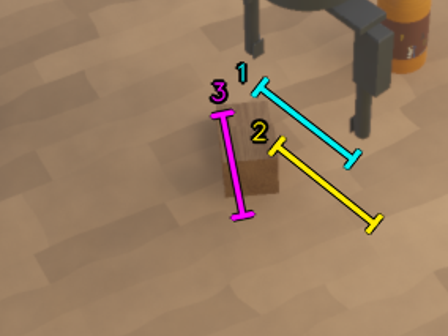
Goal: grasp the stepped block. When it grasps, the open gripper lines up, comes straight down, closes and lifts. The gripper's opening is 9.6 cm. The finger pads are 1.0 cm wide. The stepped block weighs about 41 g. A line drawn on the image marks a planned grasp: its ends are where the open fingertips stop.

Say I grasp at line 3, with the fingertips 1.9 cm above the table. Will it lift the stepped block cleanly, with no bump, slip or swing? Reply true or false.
true
